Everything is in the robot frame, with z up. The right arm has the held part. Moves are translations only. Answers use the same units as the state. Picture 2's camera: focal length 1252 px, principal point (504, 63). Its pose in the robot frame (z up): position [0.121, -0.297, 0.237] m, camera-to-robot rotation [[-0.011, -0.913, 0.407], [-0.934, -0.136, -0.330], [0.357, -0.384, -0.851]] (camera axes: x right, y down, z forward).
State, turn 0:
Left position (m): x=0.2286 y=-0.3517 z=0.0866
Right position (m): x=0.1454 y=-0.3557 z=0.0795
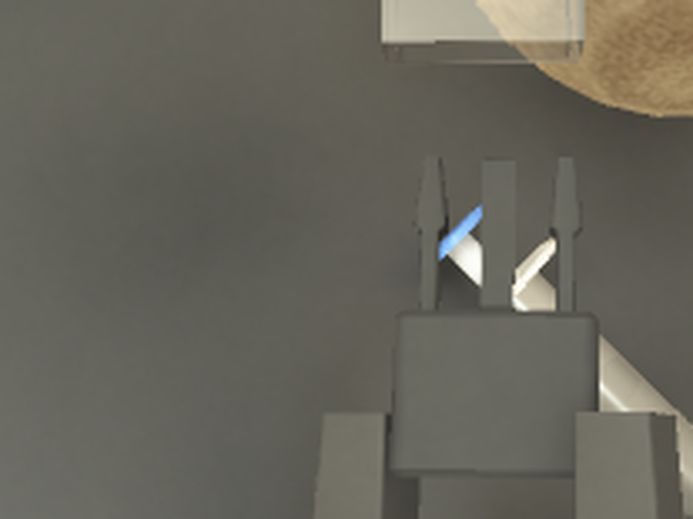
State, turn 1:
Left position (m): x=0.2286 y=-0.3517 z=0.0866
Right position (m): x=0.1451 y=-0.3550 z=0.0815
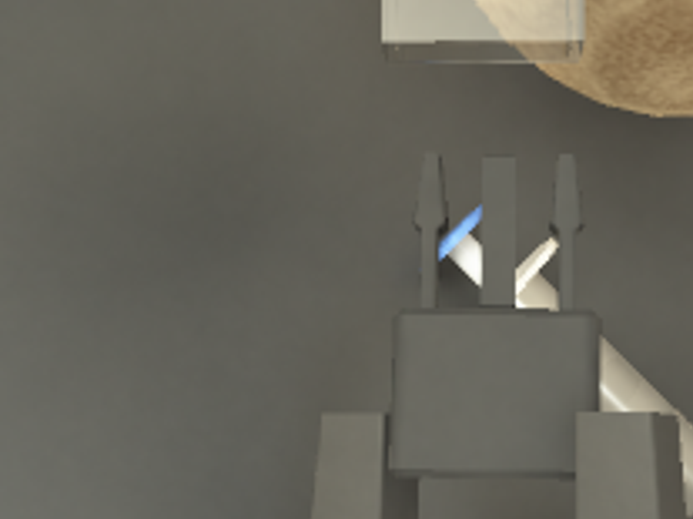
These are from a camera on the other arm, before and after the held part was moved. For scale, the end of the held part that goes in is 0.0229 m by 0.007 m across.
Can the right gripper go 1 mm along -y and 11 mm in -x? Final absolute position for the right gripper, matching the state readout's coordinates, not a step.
x=0.1341 y=-0.3560 z=0.0815
